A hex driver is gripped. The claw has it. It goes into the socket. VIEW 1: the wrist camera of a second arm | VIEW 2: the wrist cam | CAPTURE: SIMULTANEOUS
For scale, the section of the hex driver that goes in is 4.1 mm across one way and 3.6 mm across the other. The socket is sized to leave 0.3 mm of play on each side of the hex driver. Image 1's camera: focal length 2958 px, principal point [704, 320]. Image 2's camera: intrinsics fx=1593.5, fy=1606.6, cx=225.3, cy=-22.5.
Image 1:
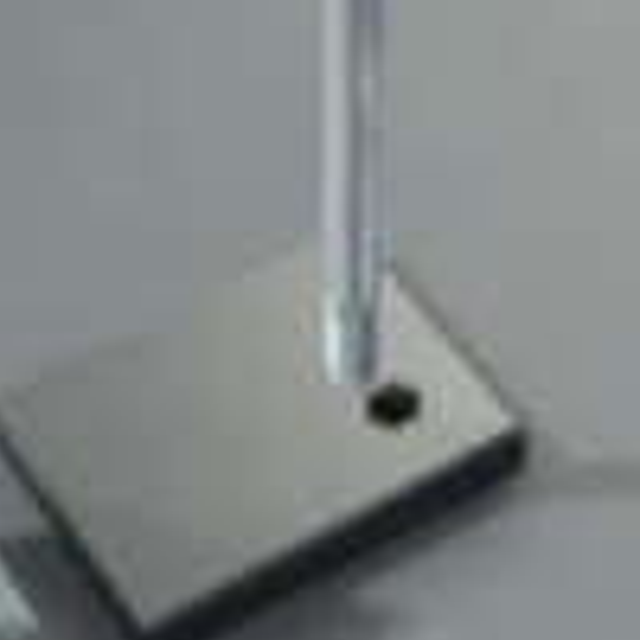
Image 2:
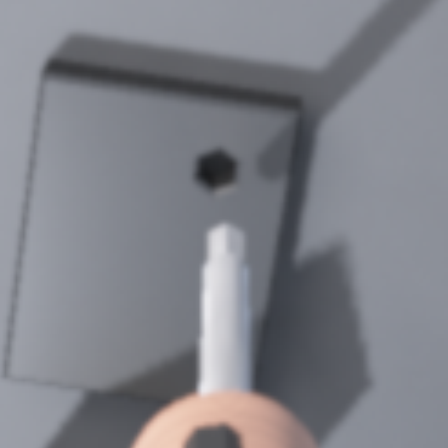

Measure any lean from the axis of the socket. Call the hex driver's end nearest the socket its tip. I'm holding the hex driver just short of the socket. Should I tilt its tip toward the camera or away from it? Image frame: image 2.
Toward the camera.

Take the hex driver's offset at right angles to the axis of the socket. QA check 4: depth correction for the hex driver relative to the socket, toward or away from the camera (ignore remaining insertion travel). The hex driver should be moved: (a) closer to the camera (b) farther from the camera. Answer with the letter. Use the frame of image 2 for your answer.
a

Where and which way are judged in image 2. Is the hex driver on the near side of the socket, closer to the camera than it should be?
No

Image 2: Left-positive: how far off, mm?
-2 mm

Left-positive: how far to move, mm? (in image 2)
2 mm

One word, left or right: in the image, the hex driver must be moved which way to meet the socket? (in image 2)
left
